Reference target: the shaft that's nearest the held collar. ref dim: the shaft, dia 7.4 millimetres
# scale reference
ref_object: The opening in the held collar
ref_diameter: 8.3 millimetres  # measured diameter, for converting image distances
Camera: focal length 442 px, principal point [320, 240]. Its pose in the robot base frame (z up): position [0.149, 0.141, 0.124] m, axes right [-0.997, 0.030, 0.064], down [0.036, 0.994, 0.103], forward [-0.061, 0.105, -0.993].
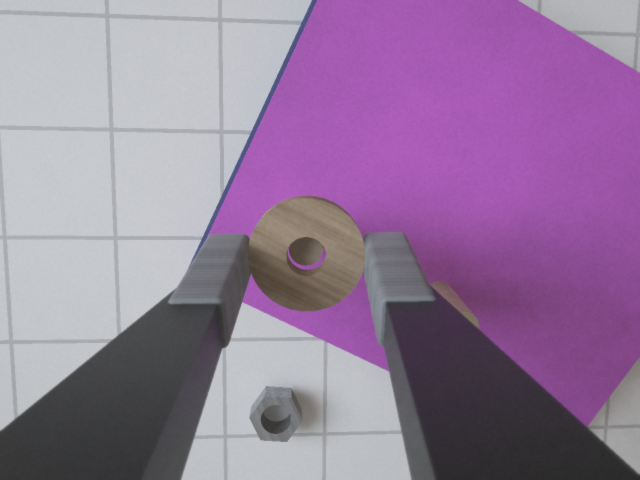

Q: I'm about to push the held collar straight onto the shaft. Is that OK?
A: Yes. It's lined up and straight, so guide it straight on.
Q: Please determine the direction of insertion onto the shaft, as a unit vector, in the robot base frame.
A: [-0.07, -0.13, -0.99]
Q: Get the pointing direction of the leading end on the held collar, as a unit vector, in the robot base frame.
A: [-0.07, -0.13, -0.99]
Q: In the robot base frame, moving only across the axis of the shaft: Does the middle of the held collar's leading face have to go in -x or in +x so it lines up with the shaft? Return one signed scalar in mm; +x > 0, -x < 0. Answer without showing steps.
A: 0.3
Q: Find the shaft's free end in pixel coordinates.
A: [305, 249]
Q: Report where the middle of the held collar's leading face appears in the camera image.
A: [307, 251]
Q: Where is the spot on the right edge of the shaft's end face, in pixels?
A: [322, 249]
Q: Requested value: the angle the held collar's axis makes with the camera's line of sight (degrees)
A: 15°
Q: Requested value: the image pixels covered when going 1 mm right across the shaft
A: 4.6
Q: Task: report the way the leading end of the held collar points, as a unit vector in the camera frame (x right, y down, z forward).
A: [0.00, -0.23, 0.97]
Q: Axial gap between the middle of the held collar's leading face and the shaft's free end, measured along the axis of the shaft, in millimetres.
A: Unclear from nearly end-on: roughly 0 to 6 mm. A side view would settle it.
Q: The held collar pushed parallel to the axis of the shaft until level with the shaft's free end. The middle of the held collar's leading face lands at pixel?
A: [307, 249]
